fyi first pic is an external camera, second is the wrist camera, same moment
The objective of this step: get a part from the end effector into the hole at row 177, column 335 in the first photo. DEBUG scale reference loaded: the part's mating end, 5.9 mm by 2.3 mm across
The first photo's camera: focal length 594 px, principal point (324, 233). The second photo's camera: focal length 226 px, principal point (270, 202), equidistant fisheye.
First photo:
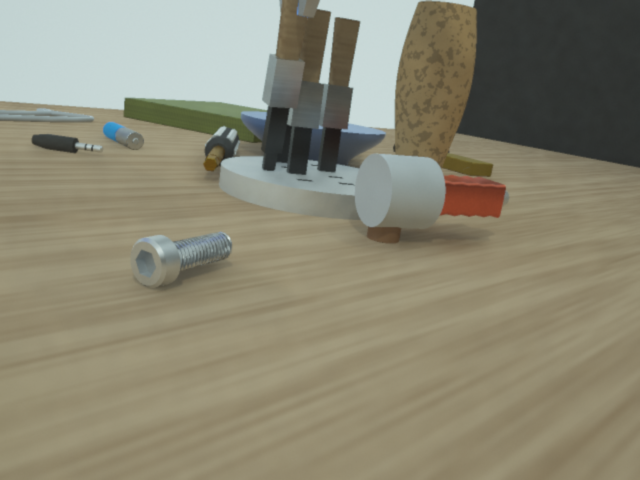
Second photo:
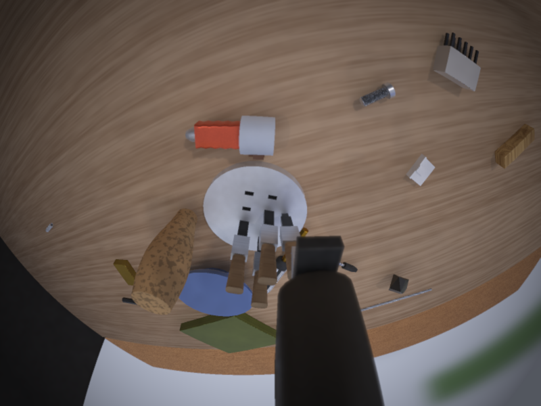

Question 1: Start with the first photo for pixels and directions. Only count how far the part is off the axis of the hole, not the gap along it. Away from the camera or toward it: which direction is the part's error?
Toward the camera.
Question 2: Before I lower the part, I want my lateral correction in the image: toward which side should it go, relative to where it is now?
The right.
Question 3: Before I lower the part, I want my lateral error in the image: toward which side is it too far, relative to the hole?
The left.
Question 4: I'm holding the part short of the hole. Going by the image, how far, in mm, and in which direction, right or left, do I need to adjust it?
32.1 mm, right
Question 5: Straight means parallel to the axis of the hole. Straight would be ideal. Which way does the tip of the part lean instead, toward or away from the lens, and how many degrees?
Away from the lens, 12.3°
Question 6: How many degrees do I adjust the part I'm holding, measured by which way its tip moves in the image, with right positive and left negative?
3.5°
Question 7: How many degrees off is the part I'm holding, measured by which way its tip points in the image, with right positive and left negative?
-3.5°
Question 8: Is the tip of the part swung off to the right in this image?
No.
